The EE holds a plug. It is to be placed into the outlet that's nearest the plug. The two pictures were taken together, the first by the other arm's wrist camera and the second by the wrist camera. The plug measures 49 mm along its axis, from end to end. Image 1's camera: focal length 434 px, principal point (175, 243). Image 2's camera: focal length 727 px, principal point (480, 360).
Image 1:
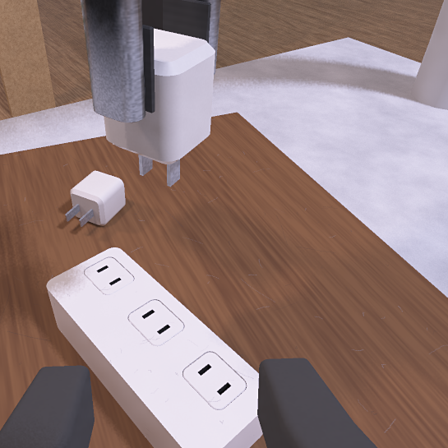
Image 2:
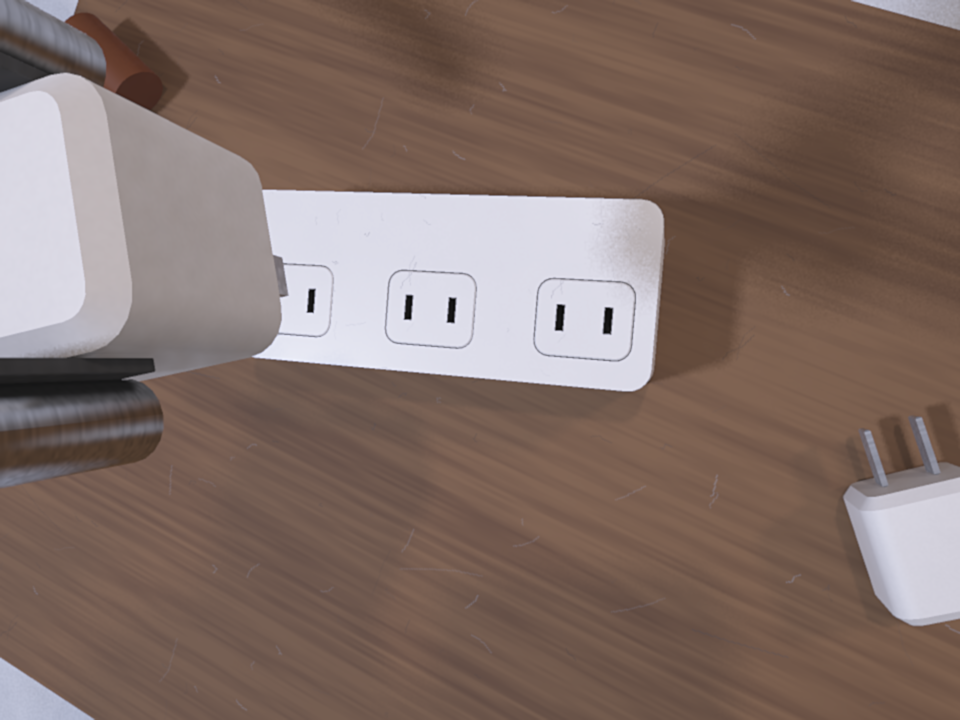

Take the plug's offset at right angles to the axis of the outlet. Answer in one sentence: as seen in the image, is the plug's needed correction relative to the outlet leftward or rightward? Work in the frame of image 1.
Its needed correction is leftward.

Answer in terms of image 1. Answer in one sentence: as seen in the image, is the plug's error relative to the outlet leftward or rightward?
Its error is rightward.

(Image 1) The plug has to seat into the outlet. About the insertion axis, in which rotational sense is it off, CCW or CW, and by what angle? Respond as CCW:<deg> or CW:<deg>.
CCW:16

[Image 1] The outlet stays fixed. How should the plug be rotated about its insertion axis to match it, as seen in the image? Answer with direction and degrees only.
clockwise 16 degrees
